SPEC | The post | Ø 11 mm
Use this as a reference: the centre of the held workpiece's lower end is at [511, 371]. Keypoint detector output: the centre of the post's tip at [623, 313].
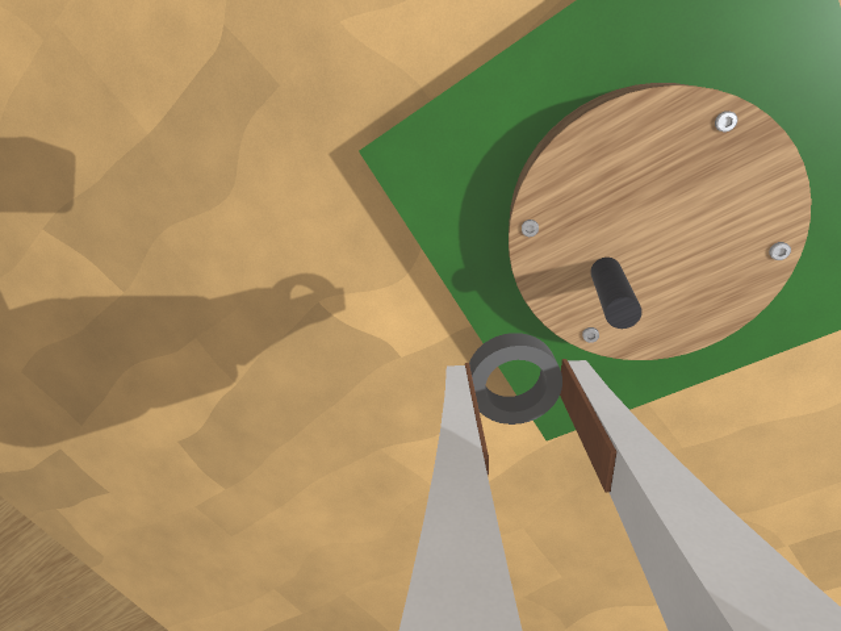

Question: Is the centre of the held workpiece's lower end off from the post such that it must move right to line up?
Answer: Yes
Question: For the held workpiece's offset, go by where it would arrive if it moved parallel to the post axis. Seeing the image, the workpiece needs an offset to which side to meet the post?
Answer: The right
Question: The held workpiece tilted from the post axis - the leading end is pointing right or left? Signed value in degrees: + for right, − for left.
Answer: -11
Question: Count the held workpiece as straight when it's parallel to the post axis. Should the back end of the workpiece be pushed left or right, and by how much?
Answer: Left, 11°
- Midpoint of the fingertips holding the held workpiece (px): [514, 378]
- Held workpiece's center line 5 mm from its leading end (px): [514, 381]
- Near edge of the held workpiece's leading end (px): [502, 334]
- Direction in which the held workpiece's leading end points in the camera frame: [-0.03, -0.43, 0.90]
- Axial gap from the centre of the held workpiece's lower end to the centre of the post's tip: 26 mm
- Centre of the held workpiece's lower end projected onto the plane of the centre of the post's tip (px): [512, 331]
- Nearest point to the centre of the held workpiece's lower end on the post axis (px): [640, 353]
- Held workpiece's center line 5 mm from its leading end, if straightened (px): [510, 381]
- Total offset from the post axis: 35 mm
